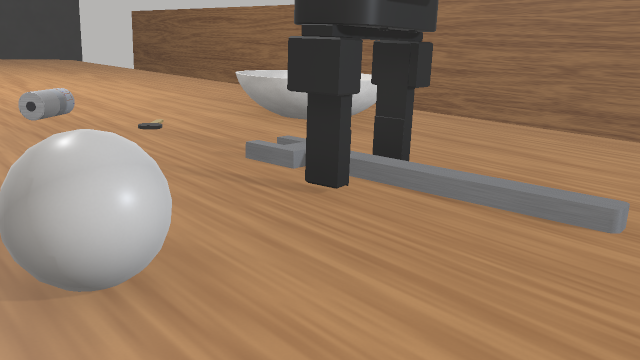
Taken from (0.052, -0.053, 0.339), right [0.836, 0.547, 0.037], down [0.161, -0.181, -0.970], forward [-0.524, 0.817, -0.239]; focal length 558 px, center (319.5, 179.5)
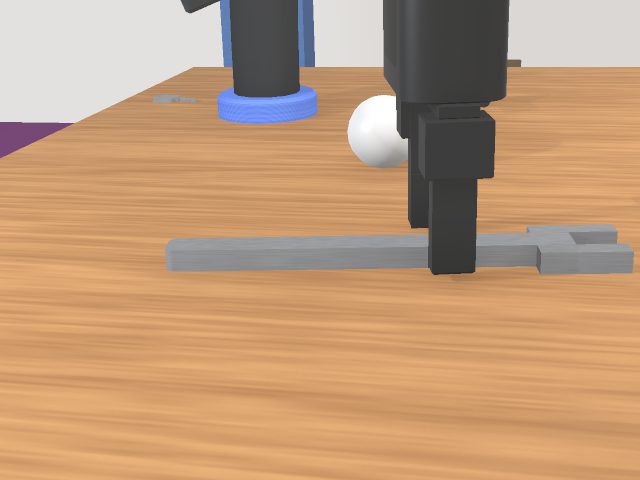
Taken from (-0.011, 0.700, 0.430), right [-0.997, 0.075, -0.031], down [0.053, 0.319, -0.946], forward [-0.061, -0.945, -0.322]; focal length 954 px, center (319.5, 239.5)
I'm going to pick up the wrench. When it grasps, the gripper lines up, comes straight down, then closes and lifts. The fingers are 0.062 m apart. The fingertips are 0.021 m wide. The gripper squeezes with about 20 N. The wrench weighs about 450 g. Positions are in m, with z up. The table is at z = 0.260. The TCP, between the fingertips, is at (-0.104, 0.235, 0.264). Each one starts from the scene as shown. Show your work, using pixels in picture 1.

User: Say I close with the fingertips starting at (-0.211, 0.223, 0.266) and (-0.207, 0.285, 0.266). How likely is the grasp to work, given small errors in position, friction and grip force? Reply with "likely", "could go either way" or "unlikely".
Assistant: Open fingertips: (215, 148) and (275, 138)
Their height above the table: 0.006 m
Way in: clear.
Between the pads: nothing. They close 0.005 m to the side of it.
Answer: unlikely

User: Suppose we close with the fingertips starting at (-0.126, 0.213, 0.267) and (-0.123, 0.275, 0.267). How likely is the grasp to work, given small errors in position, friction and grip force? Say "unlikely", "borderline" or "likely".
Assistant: Open fingertips: (310, 168) and (366, 154)
Their height above the table: 0.007 m
Way in: clear.
The fingers overlap it by 0.005 m from their tips.
Width at the pads: 0.019 m
Once gripped, the pads press on it head-on.
Weight: about 450 g
Center of mass: (392, 171), 0.036 m horizontally from the middle of where it's gripped
The pads can hold that.
Answer: likely
